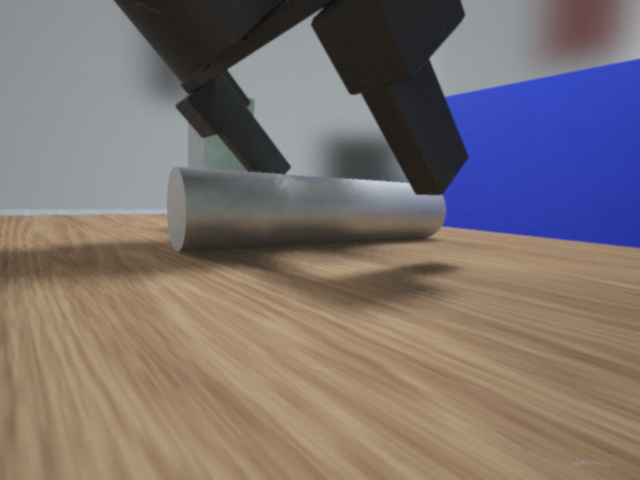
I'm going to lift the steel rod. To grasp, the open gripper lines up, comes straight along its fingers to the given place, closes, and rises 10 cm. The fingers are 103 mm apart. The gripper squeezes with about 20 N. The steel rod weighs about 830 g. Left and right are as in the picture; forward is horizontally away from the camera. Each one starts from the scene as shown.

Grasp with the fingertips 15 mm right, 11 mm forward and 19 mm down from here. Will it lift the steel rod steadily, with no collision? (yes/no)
yes

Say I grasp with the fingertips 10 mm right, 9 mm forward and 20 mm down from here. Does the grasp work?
Yes.

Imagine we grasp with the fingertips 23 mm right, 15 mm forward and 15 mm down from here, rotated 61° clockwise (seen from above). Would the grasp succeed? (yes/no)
no

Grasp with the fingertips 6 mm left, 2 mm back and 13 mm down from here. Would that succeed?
Yes

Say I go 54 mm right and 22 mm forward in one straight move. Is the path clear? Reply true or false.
true

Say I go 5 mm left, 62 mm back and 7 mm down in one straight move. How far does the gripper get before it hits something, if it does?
About 46 mm
